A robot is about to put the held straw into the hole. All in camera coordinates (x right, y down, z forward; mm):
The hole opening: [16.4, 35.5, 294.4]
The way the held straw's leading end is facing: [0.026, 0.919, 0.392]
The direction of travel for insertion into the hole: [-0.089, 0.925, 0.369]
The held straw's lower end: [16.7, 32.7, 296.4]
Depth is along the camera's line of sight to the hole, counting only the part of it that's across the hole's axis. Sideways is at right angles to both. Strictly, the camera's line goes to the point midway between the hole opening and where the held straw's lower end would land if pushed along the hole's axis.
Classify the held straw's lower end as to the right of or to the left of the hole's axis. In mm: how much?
Left, 0.2 mm
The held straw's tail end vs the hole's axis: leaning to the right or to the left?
Left
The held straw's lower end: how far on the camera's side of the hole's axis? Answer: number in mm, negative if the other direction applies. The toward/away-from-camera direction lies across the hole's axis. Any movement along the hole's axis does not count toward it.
-2.9
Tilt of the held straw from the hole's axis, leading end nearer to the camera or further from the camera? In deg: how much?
Further, 2.1°
